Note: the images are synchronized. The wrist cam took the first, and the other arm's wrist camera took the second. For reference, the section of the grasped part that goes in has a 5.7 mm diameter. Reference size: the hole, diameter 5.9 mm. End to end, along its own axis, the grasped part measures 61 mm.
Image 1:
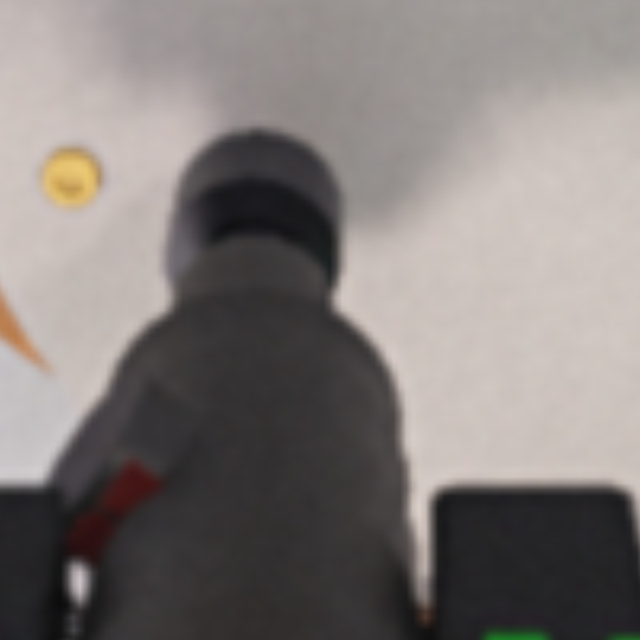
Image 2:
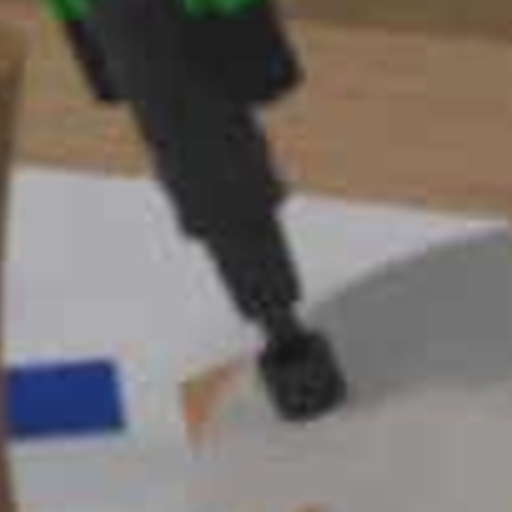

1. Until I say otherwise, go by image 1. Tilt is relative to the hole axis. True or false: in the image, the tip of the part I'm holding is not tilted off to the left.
False
